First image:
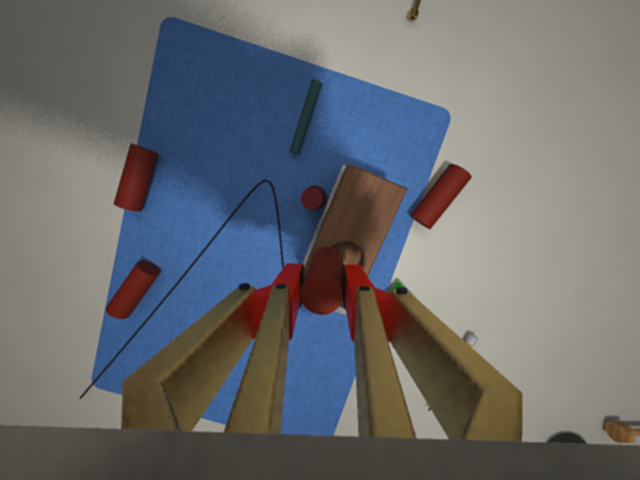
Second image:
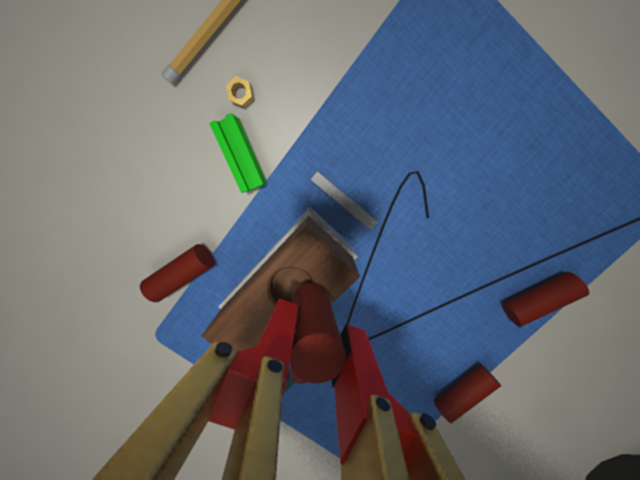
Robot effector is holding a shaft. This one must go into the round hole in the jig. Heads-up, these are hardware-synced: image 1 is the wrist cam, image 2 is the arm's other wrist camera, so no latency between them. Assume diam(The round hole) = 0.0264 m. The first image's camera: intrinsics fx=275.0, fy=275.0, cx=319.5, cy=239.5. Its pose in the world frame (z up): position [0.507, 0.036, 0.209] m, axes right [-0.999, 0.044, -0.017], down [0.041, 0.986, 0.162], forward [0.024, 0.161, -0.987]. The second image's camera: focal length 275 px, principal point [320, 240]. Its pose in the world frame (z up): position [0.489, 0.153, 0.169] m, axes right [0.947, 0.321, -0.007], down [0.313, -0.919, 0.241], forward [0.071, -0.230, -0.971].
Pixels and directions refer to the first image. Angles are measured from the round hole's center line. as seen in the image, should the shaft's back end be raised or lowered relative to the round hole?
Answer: it should be raised.
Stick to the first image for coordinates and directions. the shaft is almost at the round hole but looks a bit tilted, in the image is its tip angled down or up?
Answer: its tip is angled up.
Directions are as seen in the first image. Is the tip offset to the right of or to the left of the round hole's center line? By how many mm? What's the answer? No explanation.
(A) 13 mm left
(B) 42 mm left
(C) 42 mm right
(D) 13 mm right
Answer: A
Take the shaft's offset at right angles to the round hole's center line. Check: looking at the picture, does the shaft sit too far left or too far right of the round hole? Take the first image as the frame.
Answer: Too far left
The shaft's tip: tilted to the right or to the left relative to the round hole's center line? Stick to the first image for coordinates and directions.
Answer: Right
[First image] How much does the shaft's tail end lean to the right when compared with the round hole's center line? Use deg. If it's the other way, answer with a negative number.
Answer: -4
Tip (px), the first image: [327, 261]
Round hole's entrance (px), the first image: [345, 260]
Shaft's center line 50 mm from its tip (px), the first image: [321, 291]
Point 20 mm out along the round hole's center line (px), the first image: [347, 268]
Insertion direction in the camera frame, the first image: [0.02, -0.16, 0.99]
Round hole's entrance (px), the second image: [291, 289]
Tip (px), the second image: [310, 301]
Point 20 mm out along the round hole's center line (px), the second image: [287, 305]
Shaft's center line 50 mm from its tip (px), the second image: [317, 352]
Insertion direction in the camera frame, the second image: [0.01, -0.24, 0.97]
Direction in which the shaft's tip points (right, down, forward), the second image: [-0.09, -0.20, 0.98]
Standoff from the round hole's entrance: 5 mm
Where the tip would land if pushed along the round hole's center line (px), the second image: [311, 297]
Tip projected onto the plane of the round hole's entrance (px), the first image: [327, 260]
